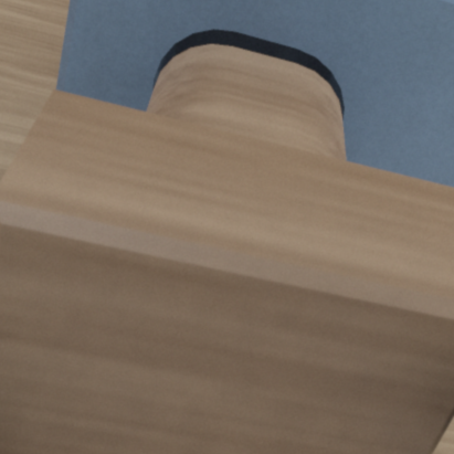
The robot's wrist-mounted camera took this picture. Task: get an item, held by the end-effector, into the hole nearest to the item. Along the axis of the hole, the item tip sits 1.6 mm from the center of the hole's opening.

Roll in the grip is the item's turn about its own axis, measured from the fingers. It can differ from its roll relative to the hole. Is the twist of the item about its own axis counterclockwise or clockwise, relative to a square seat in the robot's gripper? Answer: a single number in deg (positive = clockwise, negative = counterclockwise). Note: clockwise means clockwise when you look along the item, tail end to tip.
15.3

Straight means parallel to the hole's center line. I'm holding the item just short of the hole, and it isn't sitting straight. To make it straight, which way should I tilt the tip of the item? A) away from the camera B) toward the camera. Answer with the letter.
A

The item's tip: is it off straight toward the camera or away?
Toward, by 10.2°.

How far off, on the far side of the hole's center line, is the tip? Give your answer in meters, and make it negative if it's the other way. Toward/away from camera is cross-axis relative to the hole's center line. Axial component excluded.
0.000
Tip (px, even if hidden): [249, 109]
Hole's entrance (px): [249, 104]
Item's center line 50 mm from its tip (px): [219, 372]
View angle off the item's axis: 27.6 degrees
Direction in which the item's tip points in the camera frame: [-0.03, -0.57, 0.82]
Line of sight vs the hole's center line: 17.0 degrees
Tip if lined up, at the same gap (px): [249, 107]
